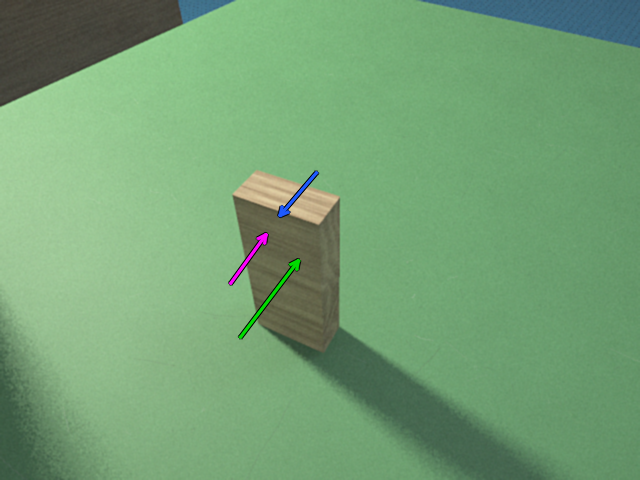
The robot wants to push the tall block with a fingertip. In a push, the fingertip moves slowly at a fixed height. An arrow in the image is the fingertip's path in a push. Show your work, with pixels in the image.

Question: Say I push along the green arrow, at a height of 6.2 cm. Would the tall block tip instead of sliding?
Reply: Center of mass: [293, 269]
Path: [240, 337] to [298, 260]
The push is 6.2 cm up, and the edge of the base is 1.2 cm past the center of mass.
Tipping takes table friction over about 0.2, and most tables have more.
Answer: Yes.
